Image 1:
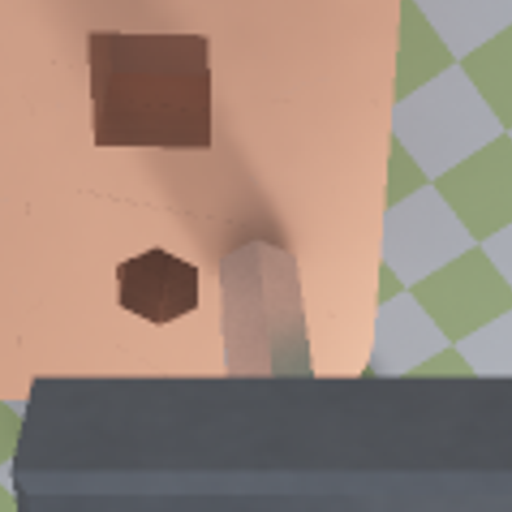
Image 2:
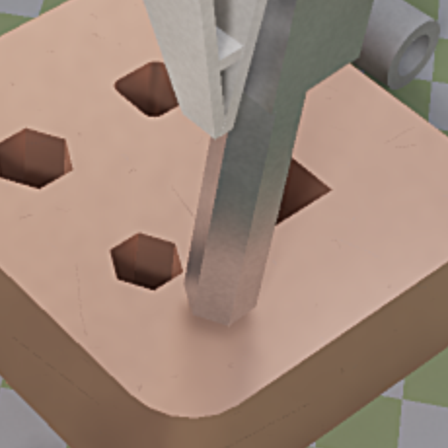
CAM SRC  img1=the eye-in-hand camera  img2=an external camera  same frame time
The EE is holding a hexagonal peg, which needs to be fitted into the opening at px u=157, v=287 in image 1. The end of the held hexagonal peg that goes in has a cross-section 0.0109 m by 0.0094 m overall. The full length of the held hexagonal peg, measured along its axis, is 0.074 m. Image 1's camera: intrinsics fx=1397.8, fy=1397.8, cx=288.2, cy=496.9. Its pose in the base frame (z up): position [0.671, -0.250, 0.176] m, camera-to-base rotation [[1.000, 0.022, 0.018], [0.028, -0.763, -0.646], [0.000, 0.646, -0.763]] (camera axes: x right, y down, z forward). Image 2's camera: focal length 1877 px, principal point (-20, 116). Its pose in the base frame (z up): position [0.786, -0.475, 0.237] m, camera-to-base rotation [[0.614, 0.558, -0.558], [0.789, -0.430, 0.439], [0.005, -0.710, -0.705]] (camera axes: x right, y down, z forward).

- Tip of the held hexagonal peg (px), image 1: (257, 277)
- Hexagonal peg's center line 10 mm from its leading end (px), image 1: (262, 324)
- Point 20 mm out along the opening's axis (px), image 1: (145, 380)
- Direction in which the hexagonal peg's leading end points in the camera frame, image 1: [-0.07, -0.67, 0.74]
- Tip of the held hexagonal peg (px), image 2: (219, 295)
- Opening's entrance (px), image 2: (146, 261)
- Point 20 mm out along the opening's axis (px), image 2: (155, 168)
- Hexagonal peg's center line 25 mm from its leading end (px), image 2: (242, 187)
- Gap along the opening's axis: 1.9 mm
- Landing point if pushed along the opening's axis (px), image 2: (218, 303)
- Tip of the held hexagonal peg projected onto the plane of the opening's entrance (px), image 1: (258, 269)
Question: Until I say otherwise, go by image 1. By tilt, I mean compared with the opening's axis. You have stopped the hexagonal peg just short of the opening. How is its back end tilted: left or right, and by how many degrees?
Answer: Right, 4°
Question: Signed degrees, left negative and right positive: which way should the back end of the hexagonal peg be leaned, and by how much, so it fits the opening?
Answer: -4°
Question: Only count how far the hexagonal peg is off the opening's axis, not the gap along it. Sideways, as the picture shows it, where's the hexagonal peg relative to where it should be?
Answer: Too far right
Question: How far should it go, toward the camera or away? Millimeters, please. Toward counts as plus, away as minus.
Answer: -3.9 mm
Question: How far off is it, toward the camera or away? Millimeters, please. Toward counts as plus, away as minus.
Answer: +3.9 mm
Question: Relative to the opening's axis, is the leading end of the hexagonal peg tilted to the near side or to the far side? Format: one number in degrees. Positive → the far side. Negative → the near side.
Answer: -2
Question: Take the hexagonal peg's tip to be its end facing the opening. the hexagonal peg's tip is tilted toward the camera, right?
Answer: yes
